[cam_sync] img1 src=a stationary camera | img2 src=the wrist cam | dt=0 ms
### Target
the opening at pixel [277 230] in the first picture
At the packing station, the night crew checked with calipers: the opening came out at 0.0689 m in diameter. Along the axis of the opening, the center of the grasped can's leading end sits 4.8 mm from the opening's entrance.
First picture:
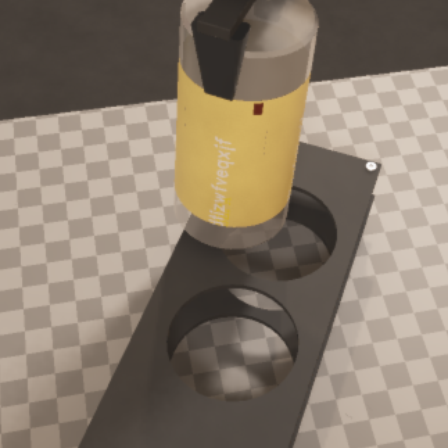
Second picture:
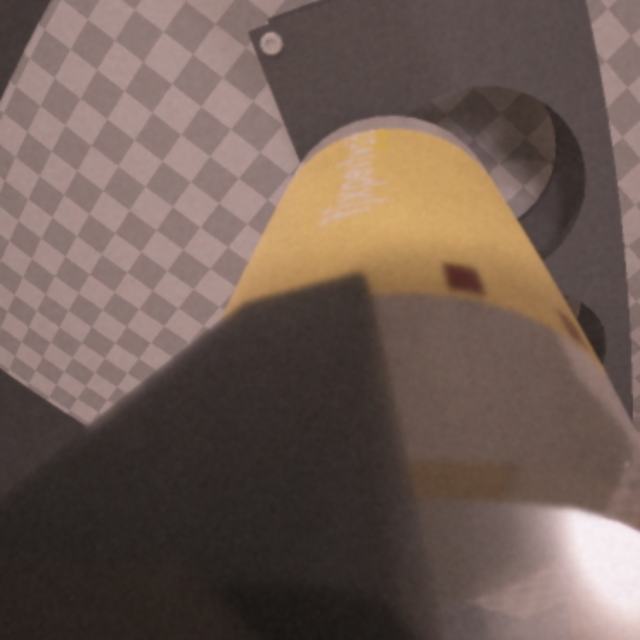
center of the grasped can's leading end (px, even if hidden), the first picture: (230, 208)
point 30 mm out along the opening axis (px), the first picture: (280, 198)
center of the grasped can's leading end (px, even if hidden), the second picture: (391, 219)
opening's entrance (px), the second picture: (482, 193)
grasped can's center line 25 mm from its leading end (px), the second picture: (392, 252)
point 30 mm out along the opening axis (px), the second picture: (500, 239)
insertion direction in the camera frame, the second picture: [-0.01, -0.50, 0.87]
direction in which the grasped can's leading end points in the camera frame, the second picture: [0.01, -0.40, 0.92]
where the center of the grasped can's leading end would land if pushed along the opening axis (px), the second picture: (390, 212)
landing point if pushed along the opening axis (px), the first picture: (230, 213)

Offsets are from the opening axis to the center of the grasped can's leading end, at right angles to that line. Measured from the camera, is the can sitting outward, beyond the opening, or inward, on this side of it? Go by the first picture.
Outward

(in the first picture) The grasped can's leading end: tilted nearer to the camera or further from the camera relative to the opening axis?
nearer

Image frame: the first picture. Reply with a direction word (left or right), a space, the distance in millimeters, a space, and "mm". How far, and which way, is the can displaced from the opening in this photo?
left 27.5 mm

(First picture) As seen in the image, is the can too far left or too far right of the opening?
Too far left

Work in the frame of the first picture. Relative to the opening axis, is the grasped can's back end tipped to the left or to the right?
right

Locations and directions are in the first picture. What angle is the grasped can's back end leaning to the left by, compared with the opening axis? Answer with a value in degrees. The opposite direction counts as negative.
-3
